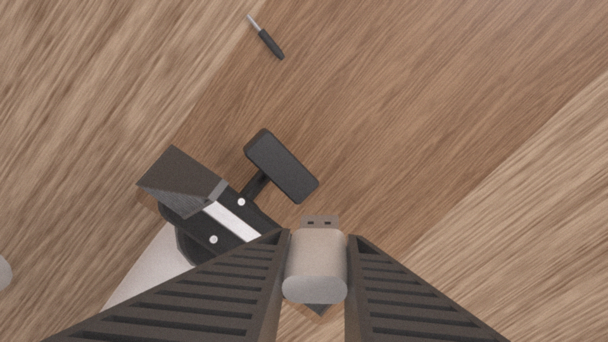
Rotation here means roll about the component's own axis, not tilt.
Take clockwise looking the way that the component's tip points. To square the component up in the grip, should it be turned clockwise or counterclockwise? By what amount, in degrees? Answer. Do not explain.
Clockwise, 5.2 degrees
